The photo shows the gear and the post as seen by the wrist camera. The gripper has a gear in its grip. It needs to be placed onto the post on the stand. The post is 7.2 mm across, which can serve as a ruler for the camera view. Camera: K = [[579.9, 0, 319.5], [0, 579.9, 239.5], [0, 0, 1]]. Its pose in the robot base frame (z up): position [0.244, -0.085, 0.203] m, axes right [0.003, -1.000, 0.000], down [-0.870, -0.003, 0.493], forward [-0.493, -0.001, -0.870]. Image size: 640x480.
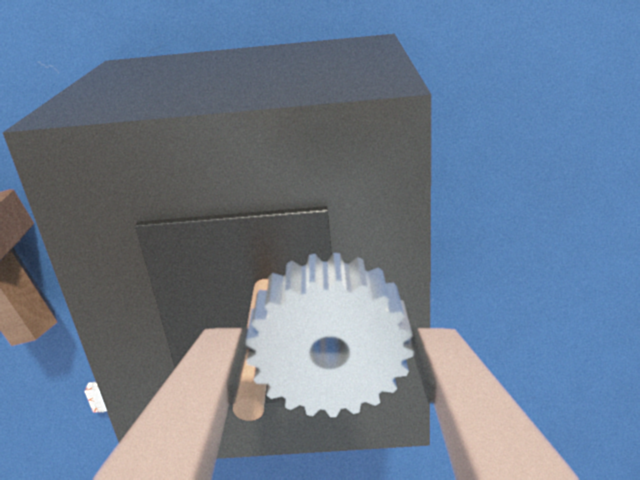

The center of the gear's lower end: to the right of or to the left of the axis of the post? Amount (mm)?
right, 16 mm
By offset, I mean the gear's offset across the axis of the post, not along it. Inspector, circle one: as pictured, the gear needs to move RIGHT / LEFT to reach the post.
Left
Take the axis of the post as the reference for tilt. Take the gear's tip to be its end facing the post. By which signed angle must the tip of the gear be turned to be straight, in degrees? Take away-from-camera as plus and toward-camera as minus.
-3.3°
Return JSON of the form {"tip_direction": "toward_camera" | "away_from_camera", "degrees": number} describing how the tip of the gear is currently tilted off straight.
{"tip_direction": "away_from_camera", "degrees": 3.3}
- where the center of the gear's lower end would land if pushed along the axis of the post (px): (328, 312)
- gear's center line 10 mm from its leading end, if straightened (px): (328, 353)
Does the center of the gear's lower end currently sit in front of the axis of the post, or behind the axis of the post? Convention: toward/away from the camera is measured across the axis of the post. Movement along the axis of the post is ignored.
in front
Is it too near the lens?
Yes
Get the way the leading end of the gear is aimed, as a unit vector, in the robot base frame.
[-0.06, 0.01, -1.00]
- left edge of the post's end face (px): (233, 408)
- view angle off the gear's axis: 34.3°
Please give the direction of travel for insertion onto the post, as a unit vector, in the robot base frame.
[0.00, 0.00, -1.00]
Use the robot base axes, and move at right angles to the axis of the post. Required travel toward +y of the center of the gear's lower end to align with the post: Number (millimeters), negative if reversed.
19
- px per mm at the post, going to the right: 4.3
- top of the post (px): (248, 409)
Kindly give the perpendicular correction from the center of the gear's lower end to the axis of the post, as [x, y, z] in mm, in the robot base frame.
[-28.5, 18.5, 0.0]
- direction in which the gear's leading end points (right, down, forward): [-0.01, -0.44, 0.90]
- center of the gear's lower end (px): (328, 321)
